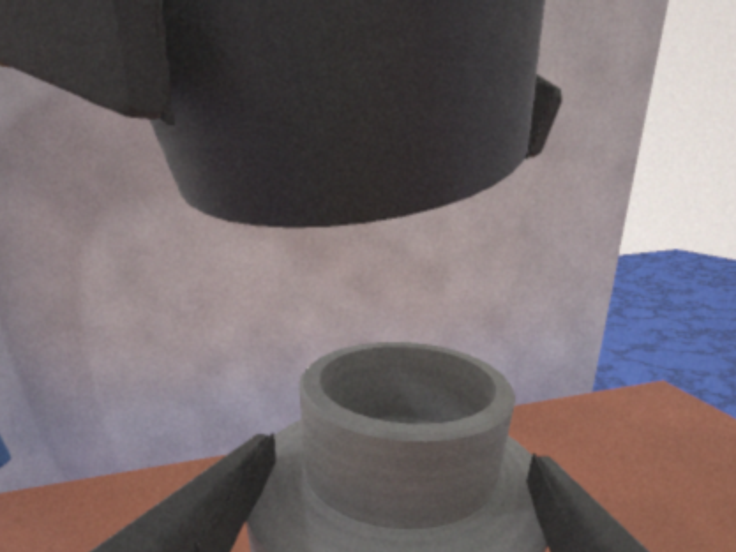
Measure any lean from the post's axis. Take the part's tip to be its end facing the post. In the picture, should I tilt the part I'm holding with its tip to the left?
Yes
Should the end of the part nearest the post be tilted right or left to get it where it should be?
left
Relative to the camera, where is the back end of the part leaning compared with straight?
Toward the camera
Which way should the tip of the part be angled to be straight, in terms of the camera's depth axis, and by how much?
Toward the camera, 16°
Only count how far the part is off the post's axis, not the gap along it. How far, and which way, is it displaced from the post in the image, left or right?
10.4 mm left
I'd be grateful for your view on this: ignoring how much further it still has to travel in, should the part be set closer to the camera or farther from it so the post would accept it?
farther
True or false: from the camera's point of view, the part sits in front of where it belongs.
True
